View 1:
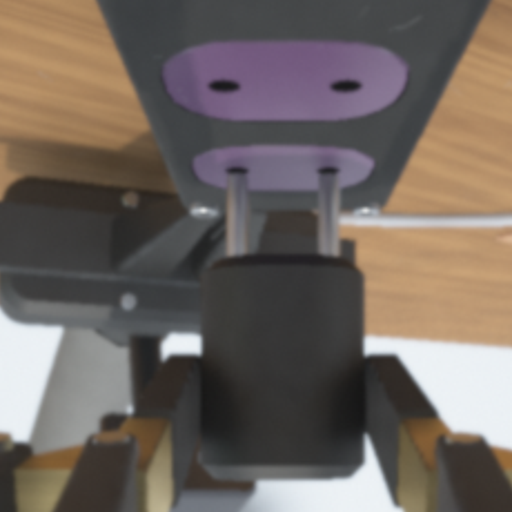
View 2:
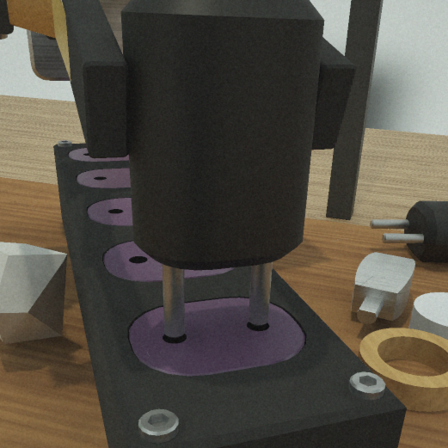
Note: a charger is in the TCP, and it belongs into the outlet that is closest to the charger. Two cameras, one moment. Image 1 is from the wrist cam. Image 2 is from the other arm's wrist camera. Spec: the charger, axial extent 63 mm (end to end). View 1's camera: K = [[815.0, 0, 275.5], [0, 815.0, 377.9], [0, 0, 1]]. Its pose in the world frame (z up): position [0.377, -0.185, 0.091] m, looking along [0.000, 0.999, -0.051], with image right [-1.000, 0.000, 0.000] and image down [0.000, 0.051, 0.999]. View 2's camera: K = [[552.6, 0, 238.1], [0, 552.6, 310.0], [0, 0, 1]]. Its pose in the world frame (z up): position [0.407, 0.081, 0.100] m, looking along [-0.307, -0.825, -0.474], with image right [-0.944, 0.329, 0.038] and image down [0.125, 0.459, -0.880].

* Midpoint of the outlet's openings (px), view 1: (282, 170)
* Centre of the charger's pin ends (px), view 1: (282, 174)
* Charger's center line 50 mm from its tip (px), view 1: (282, 414)
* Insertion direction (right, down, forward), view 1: [0.00, -1.00, 0.05]
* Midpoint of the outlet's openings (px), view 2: (217, 331)
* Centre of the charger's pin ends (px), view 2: (217, 327)
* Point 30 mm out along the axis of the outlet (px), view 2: (220, 196)
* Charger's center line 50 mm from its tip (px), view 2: (223, 79)
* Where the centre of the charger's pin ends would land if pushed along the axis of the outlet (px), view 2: (217, 331)
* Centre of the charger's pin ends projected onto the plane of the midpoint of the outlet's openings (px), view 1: (282, 170)
